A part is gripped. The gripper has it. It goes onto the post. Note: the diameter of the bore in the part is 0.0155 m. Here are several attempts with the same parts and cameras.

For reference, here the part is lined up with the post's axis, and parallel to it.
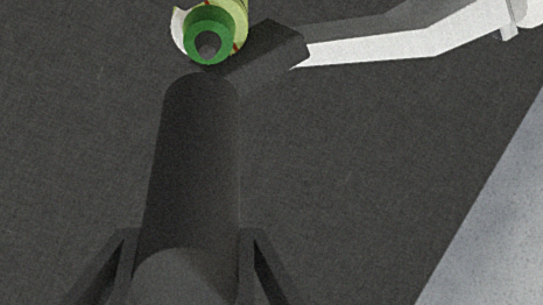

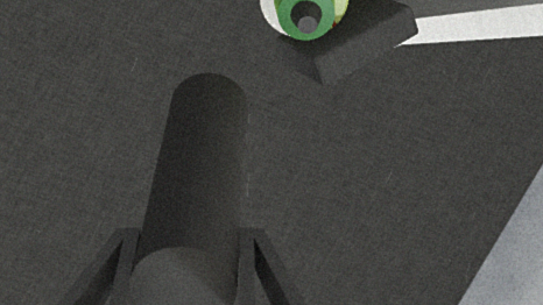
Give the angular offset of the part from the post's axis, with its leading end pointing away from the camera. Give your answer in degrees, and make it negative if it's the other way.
0
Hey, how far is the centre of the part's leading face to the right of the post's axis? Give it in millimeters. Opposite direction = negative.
-21.5
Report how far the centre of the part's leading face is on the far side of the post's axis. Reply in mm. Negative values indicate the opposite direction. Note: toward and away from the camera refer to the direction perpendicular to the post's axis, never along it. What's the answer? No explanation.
18.2
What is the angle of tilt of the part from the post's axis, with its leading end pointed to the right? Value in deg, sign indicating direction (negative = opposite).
1
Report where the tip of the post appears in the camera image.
(307, 25)
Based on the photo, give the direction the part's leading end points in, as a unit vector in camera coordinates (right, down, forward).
[0.04, -0.46, 0.89]
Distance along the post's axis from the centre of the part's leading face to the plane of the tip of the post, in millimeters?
3.9 mm

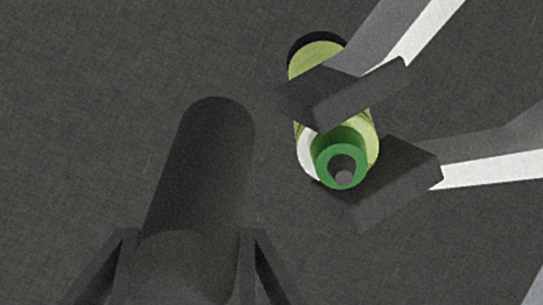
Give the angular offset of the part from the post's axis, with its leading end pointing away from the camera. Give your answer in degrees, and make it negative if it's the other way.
4
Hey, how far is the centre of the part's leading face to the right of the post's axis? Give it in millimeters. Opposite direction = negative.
-28.3
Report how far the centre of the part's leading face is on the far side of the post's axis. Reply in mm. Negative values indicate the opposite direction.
-15.9
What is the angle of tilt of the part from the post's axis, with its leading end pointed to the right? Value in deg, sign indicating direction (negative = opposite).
4
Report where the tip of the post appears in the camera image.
(344, 178)
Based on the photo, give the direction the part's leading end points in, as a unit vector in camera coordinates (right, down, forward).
[0.07, -0.32, 0.95]
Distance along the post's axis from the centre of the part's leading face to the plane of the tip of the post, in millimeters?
1.6 mm

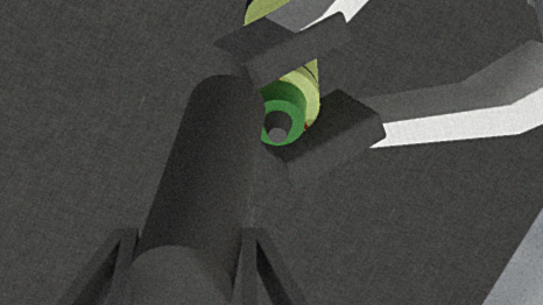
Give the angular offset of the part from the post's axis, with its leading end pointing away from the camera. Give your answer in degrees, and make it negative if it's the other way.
0
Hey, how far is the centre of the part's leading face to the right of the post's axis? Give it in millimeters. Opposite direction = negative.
-11.8
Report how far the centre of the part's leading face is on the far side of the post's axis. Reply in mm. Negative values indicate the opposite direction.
-8.2
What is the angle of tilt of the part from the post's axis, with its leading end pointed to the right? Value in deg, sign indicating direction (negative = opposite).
4
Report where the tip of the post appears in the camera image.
(277, 135)
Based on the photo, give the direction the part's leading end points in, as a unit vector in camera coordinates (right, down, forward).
[0.12, -0.45, 0.88]
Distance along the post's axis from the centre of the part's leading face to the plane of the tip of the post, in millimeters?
2.5 mm

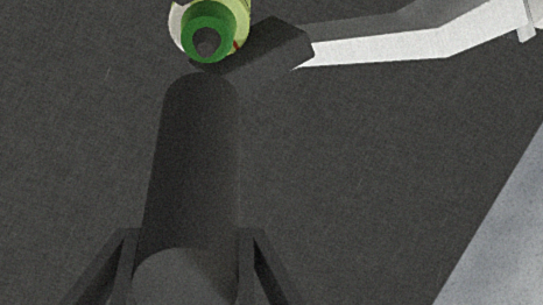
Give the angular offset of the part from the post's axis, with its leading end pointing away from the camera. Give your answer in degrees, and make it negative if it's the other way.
0
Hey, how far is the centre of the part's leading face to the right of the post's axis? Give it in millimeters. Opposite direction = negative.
1.1
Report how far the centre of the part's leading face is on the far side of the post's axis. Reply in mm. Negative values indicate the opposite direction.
5.5
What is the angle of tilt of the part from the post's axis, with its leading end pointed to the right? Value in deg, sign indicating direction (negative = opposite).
-1
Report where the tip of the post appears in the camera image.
(205, 50)
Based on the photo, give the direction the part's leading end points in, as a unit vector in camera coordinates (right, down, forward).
[0.00, -0.47, 0.88]
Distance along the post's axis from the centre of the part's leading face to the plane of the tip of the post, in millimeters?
15.6 mm

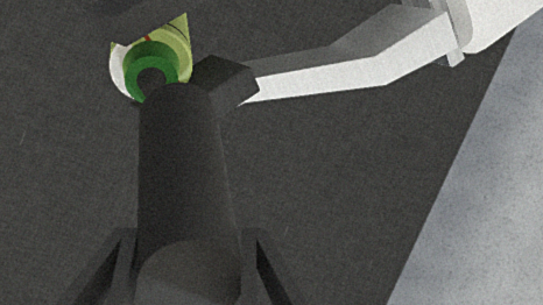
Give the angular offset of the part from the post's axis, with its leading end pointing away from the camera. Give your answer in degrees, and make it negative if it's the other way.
-1
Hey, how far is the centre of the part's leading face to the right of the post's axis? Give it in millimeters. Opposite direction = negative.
5.7
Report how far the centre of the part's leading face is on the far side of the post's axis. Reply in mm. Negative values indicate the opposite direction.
2.4
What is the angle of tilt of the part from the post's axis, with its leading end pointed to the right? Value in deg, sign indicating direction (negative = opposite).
0
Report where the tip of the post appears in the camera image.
(151, 90)
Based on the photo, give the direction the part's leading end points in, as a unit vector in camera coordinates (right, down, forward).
[-0.12, -0.40, 0.91]
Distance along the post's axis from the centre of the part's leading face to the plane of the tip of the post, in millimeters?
8.7 mm

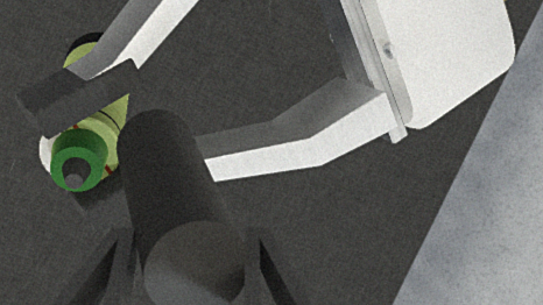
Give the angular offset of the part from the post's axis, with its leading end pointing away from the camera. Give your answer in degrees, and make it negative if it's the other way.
10
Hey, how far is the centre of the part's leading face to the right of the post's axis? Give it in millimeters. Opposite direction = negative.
17.2
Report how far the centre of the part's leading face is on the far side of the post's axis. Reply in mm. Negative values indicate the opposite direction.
-16.0
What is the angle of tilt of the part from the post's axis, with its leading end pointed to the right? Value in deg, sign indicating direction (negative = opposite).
-7
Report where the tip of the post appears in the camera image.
(73, 181)
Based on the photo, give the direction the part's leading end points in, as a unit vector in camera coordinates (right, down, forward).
[-0.23, -0.24, 0.94]
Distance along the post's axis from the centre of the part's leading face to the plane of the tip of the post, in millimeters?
5.9 mm

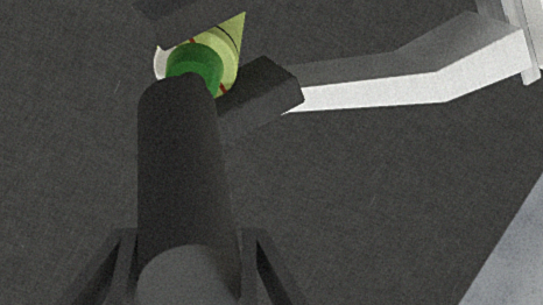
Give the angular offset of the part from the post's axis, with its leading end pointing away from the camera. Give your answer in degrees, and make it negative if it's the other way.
4
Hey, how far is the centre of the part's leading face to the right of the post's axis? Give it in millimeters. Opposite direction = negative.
-1.9
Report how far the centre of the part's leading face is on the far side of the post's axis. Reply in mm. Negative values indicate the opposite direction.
0.6
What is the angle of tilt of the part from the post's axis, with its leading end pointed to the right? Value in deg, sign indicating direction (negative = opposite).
-10
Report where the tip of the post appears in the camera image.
(188, 96)
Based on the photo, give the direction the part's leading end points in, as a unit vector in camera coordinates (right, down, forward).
[-0.12, -0.44, 0.89]
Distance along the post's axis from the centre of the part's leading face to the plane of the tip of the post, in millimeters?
5.3 mm
